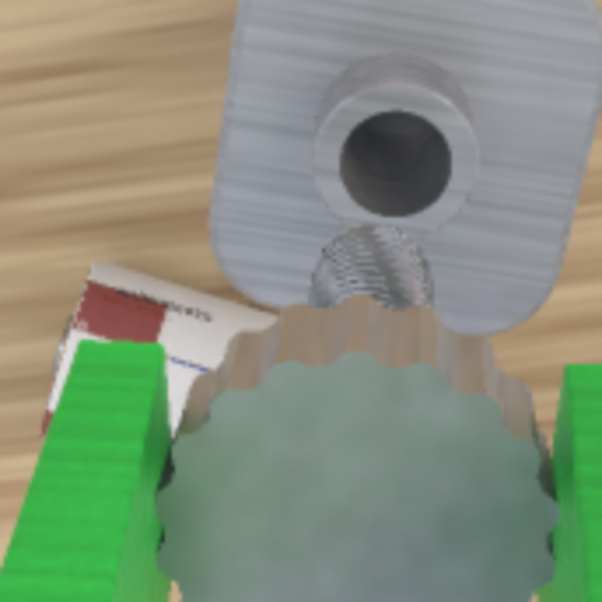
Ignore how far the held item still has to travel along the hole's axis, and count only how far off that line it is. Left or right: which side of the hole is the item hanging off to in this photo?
left
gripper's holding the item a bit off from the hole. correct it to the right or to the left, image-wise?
to the right
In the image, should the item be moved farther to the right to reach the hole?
Yes
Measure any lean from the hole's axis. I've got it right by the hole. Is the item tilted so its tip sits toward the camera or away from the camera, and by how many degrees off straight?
Tip away from the camera, 2.5°
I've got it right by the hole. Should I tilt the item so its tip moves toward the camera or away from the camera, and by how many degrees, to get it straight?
Tip toward the camera, 2.5°
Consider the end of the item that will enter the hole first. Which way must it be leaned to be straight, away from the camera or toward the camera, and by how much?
Toward the camera, 2.5°
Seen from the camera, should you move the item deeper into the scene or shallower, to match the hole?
Shallower
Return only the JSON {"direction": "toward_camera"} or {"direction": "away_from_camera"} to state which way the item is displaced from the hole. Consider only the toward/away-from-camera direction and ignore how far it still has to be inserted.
{"direction": "away_from_camera"}
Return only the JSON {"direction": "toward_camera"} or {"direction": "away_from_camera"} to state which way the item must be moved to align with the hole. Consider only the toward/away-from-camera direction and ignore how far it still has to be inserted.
{"direction": "toward_camera"}
